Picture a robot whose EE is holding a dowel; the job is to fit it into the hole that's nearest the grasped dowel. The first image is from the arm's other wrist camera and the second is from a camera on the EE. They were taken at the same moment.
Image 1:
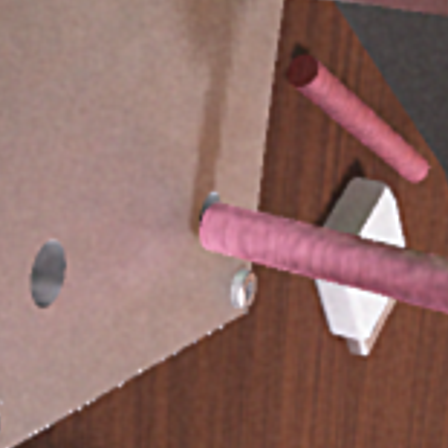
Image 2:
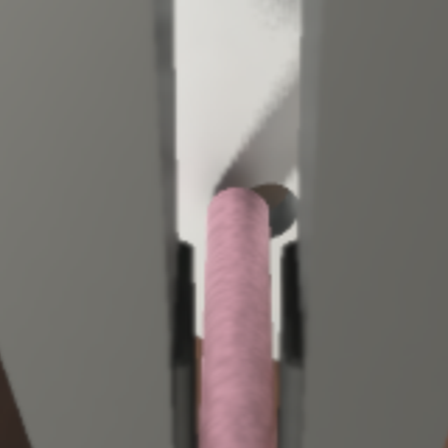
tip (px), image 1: (214, 226)
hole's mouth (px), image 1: (210, 217)
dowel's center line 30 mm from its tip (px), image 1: (386, 269)
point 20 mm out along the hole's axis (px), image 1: (330, 239)
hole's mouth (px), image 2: (266, 212)
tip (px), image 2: (237, 215)
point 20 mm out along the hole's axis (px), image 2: (304, 315)
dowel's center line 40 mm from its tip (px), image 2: (237, 418)
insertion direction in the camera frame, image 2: [-0.20, -0.70, 0.69]
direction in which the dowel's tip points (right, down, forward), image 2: [0.00, -0.63, 0.77]
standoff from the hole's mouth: 3 mm
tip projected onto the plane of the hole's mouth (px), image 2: (232, 201)
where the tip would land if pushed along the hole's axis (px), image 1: (197, 223)
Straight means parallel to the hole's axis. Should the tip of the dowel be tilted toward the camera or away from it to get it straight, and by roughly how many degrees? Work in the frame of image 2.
Toward the camera, 9°
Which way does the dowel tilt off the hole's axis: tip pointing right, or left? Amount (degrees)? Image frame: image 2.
right, 9°
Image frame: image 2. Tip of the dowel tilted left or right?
Right
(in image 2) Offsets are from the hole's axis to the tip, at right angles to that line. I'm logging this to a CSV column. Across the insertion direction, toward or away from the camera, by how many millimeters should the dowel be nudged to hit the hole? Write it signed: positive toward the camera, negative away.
-3
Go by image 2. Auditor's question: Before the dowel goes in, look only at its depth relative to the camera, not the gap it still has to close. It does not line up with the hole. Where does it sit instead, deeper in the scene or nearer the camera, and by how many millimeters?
Nearer the camera, 3 mm
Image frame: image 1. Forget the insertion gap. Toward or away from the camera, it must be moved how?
Away from the camera
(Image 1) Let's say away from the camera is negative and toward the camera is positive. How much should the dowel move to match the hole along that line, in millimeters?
-4 mm
